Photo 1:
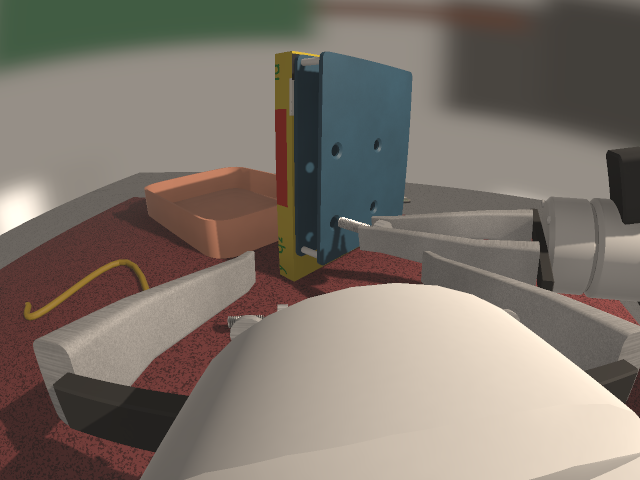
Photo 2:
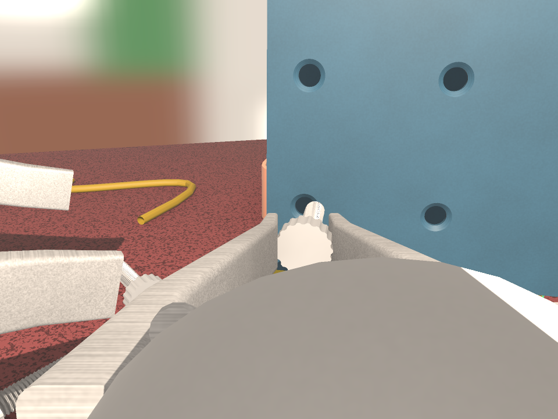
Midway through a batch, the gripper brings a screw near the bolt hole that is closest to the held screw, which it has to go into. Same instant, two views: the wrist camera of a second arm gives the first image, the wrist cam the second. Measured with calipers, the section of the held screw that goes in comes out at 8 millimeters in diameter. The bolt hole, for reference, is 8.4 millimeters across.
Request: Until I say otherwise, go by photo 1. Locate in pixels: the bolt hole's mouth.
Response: x=335, y=222
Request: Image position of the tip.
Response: x=340, y=221
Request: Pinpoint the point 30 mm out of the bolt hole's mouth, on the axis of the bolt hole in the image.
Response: x=369, y=233
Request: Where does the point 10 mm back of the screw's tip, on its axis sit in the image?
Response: x=351, y=225
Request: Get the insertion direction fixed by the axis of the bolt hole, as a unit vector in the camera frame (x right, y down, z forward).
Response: [-0.76, -0.29, 0.59]
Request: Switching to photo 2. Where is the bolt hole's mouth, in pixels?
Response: x=304, y=207
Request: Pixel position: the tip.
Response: x=315, y=210
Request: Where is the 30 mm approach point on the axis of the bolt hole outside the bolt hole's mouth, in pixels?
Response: x=294, y=236
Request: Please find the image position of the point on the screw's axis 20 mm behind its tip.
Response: x=309, y=229
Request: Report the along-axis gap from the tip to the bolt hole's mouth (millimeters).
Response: 2 mm
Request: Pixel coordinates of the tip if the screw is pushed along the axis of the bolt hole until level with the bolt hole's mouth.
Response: x=315, y=208
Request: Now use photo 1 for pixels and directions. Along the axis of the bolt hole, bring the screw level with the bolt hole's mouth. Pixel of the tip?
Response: x=338, y=221
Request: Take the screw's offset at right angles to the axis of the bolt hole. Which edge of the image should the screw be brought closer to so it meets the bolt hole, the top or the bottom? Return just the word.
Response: bottom
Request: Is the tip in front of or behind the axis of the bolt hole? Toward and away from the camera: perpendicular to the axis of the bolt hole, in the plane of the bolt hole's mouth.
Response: Behind
